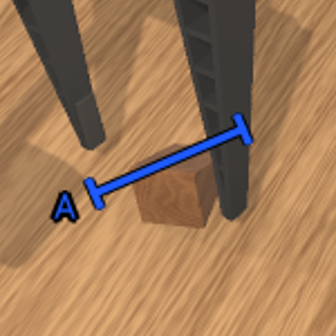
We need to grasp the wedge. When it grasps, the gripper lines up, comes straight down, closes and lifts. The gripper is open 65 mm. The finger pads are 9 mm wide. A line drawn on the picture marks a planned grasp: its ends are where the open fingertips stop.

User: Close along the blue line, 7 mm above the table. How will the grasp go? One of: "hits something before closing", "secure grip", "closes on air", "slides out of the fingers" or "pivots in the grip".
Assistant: slides out of the fingers
